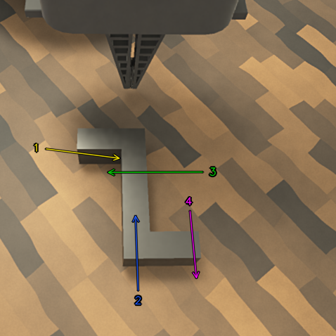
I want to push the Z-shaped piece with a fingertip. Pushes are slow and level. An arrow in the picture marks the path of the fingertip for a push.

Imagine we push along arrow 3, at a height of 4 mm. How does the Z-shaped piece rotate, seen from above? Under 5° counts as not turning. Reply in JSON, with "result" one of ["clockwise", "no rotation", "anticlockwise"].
{"result": "anticlockwise"}
